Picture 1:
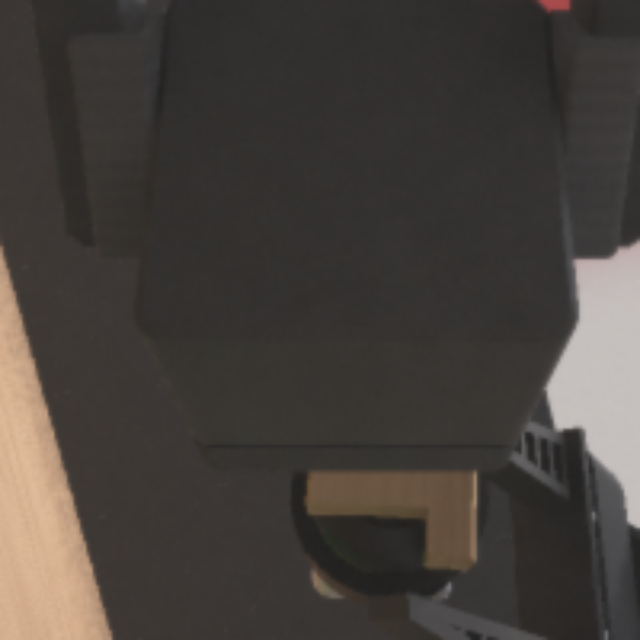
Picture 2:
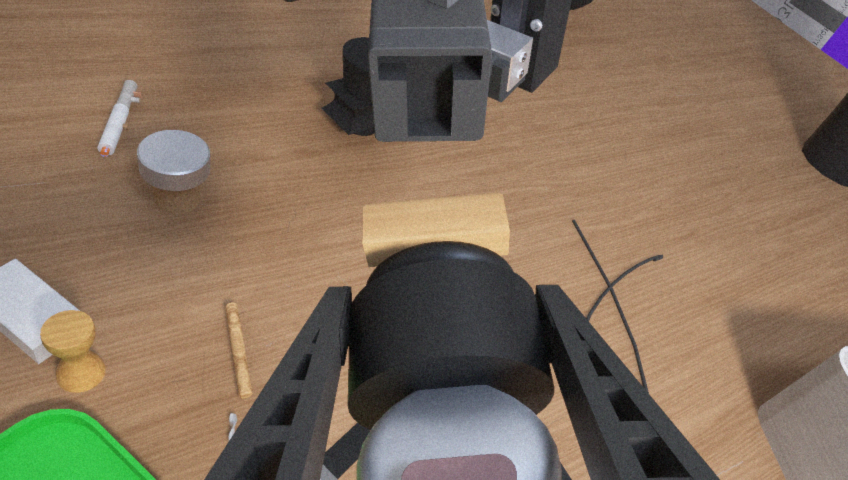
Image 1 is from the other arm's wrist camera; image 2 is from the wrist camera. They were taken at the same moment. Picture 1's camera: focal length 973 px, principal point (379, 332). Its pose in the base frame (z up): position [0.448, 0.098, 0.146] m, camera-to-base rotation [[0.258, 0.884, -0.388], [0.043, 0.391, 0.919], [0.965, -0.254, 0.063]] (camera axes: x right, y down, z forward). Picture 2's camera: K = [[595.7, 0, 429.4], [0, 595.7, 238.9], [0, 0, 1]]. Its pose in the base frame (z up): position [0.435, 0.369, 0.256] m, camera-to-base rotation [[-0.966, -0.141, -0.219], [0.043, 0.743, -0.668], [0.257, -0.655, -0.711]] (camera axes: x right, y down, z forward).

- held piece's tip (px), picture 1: (393, 468)
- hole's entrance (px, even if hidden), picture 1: (357, 330)
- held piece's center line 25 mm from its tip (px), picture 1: (389, 497)
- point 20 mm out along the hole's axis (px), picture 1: (357, 387)
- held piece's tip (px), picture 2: (436, 238)
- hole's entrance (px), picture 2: (429, 98)
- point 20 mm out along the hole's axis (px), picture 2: (431, 141)
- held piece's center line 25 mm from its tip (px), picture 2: (444, 328)
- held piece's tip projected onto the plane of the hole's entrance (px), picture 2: (429, 81)
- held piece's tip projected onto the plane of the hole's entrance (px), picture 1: (409, 331)

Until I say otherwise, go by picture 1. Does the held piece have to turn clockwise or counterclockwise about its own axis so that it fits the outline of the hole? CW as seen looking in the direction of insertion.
clockwise

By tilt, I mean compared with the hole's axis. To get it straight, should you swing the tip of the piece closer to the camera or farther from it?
farther

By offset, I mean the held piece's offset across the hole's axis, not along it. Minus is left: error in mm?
6.5 mm
